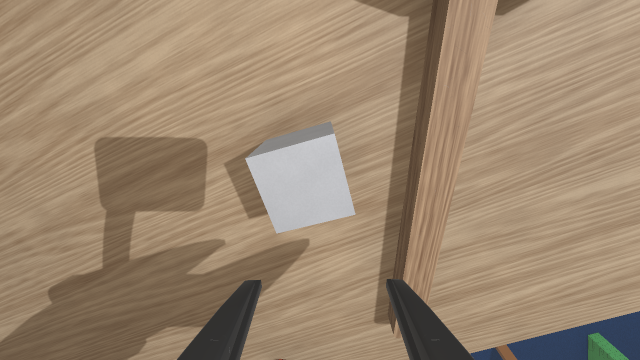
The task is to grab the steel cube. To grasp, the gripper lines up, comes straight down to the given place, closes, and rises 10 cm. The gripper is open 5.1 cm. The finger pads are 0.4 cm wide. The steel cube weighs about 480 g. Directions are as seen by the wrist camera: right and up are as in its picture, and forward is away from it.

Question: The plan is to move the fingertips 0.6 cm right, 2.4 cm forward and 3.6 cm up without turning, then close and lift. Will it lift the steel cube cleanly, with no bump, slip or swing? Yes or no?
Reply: No

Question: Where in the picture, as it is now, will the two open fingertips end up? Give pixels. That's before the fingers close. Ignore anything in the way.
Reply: (284, 193) and (383, 192)

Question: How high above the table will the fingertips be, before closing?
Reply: 2.5 cm

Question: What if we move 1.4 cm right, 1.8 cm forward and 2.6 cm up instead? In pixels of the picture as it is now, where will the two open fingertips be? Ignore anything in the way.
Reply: (298, 213) and (402, 212)

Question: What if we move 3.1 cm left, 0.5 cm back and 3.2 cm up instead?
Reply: (179, 206) and (309, 205)

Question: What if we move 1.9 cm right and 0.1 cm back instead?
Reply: (307, 284) and (433, 283)

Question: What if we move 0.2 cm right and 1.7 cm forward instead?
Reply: (275, 267) and (380, 266)

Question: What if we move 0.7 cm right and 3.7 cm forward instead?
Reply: (290, 253) and (379, 253)

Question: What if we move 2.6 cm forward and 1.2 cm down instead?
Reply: (274, 282) and (371, 282)

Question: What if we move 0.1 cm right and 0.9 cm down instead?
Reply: (263, 305) and (387, 305)
